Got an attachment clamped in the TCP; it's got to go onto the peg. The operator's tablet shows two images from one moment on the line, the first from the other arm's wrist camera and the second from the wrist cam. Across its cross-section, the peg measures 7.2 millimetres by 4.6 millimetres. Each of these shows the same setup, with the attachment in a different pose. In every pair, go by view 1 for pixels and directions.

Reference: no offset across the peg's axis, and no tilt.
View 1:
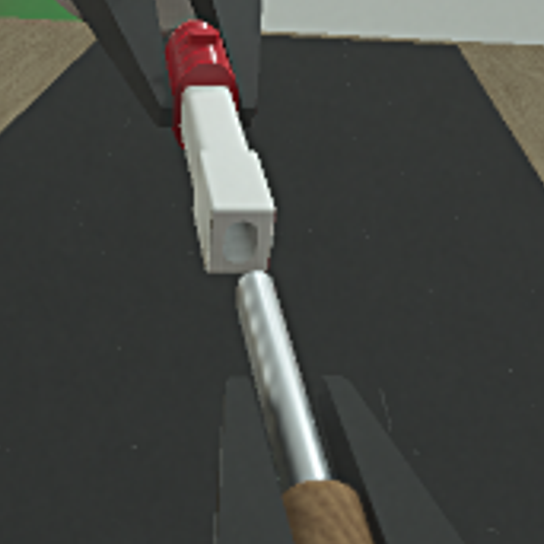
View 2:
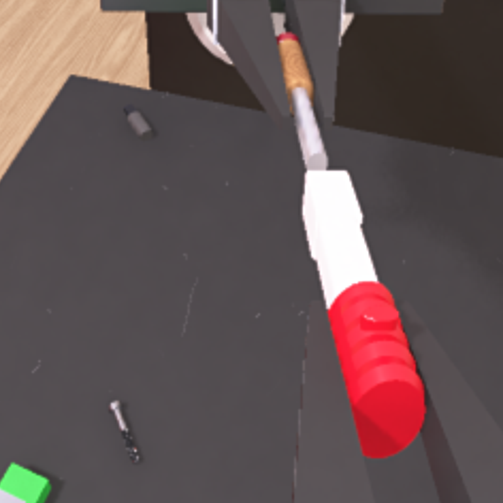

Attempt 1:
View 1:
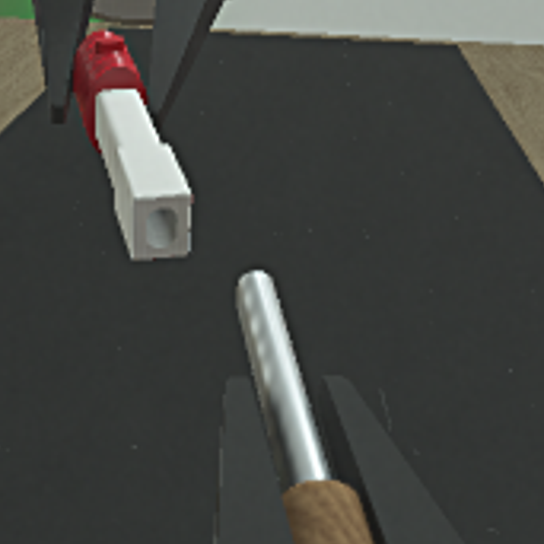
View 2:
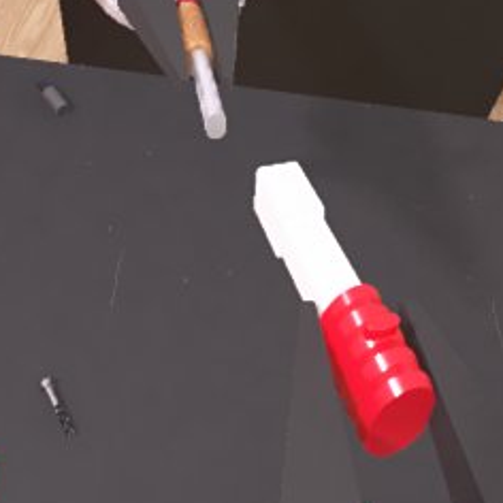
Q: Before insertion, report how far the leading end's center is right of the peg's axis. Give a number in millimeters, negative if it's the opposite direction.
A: -11
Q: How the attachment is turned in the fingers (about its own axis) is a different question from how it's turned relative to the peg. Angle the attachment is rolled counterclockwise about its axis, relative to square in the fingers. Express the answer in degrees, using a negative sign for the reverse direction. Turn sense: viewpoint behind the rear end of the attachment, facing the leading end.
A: -1
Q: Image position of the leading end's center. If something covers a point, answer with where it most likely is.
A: (161,228)
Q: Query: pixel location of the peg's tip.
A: (254,292)
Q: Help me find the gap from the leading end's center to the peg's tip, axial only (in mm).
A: 19
